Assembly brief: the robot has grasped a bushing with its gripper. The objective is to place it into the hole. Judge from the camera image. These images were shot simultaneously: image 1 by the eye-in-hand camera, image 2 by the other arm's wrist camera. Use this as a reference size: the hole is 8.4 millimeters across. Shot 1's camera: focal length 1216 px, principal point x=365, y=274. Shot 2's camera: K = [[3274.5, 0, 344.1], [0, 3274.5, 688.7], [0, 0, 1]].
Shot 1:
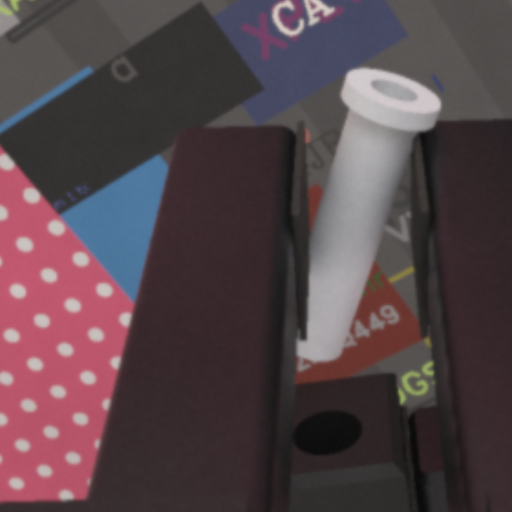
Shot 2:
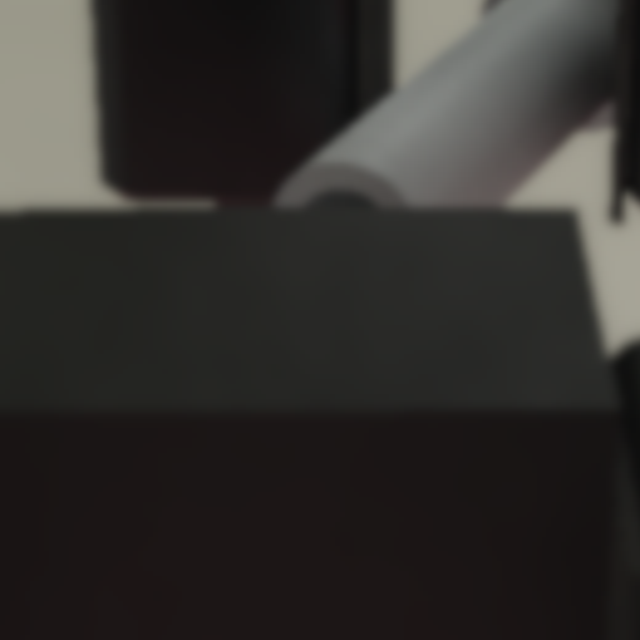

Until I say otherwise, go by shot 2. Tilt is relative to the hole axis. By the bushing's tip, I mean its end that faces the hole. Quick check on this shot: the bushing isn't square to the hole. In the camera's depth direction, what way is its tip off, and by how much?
Toward the camera, 3.4°
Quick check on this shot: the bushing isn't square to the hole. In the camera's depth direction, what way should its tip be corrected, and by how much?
Away from the camera, 3.4°
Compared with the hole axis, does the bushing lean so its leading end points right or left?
left
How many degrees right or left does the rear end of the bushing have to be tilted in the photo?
24.3° left.
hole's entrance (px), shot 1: x=327, y=432
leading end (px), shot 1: x=310, y=341
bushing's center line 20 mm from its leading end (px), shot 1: x=362, y=186
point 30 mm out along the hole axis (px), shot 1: x=286, y=210
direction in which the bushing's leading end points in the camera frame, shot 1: [-0.29, 0.84, 0.46]
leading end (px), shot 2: x=346, y=241
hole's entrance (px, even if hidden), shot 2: x=354, y=378
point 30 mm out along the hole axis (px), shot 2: x=337, y=99
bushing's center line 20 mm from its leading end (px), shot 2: x=506, y=97
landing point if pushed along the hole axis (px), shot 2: x=354, y=376
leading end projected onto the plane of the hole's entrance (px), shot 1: x=327, y=433
